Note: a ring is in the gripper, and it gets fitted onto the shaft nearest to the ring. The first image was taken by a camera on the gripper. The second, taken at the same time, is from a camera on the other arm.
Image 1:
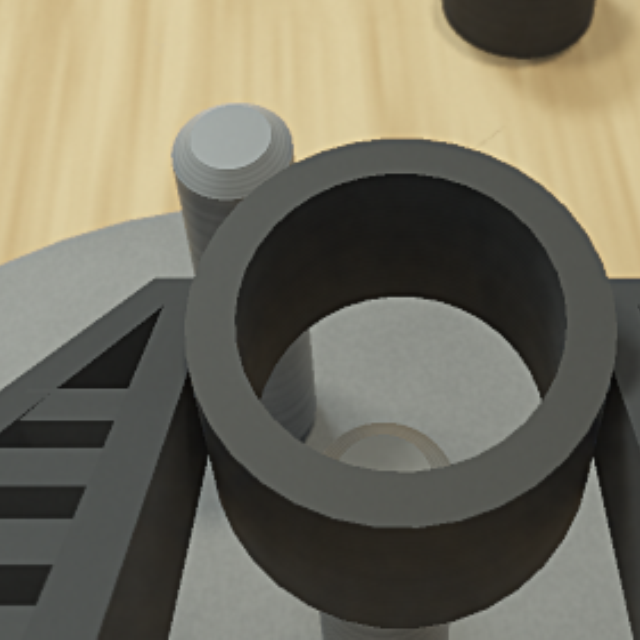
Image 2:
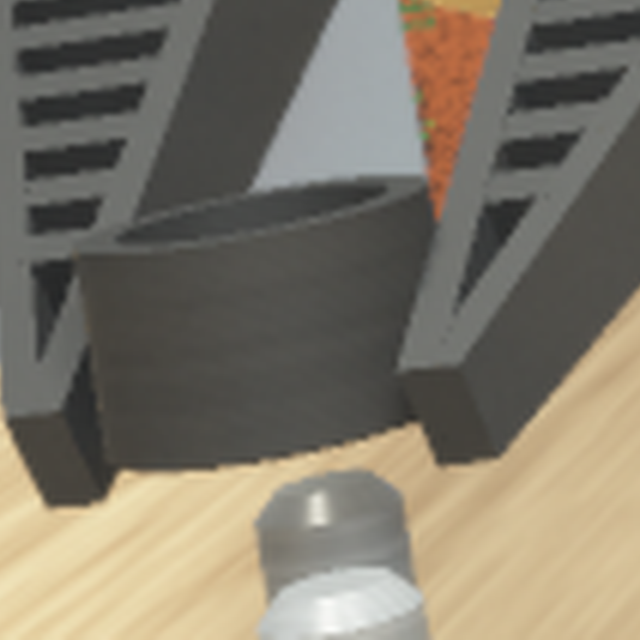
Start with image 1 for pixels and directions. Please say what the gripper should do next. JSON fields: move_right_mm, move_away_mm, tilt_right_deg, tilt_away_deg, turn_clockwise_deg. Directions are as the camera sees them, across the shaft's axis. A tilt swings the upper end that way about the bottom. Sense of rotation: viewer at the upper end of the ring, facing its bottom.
{"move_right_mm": -1.4, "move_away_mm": -2.1, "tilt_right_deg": 0, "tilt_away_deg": 0, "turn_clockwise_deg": 0}
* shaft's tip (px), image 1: (382, 484)
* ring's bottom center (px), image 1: (400, 426)
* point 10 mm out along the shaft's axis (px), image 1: (381, 421)
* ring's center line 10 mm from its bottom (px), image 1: (400, 358)
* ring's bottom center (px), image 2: (286, 425)
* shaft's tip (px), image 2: (323, 482)
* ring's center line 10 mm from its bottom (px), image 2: (265, 296)
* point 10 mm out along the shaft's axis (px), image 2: (302, 353)
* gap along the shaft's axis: 5.1 mm
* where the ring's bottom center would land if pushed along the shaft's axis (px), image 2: (297, 491)
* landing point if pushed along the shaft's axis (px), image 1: (400, 456)
